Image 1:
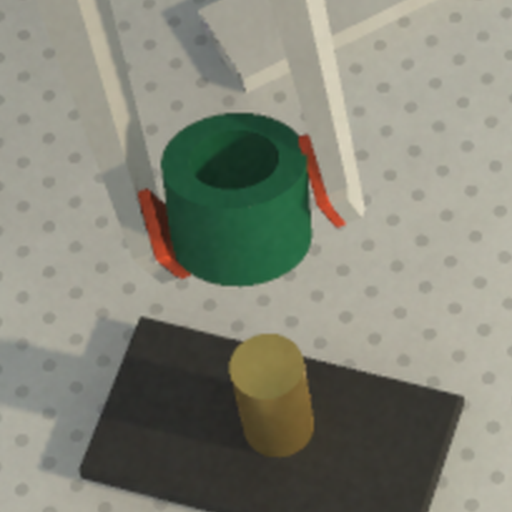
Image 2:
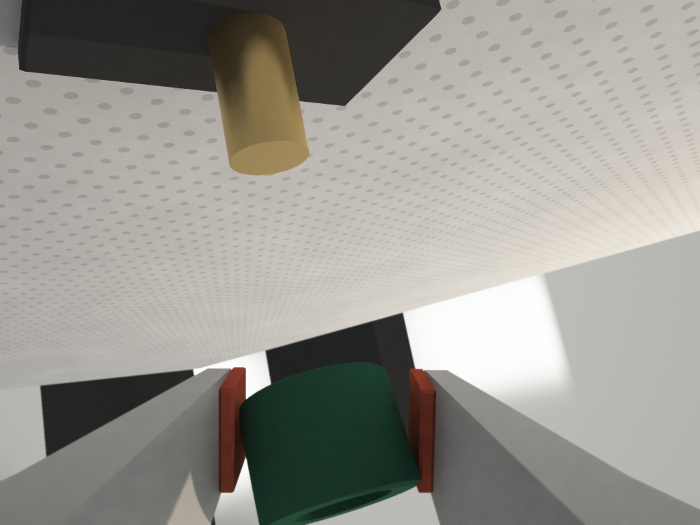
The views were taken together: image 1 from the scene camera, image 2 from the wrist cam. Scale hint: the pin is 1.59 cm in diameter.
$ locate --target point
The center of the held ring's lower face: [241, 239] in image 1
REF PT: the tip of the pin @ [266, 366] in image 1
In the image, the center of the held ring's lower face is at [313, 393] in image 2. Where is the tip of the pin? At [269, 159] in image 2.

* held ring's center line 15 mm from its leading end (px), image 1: [235, 178]
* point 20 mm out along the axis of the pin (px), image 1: [256, 317]
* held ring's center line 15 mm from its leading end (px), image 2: [335, 479]
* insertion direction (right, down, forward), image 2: [-0.20, -0.96, 0.21]
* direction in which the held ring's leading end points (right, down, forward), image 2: [-0.28, -0.85, 0.45]
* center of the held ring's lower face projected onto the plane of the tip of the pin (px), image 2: [269, 154]
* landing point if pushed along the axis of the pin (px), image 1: [265, 357]

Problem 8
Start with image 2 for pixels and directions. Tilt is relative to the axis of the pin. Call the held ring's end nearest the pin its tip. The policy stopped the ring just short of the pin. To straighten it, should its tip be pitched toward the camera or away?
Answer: Its tip should be pitched toward the camera.

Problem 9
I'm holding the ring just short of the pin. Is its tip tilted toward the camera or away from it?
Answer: Away from the camera.

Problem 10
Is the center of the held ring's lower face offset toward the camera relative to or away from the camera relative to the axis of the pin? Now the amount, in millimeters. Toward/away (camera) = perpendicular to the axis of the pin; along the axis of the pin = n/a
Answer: toward, 2 mm

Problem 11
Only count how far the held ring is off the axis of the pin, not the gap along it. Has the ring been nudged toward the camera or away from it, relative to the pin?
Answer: Toward it

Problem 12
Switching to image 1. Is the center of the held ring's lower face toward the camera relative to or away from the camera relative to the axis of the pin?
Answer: away

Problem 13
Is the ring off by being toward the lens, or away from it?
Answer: Away from the lens, 2 mm.
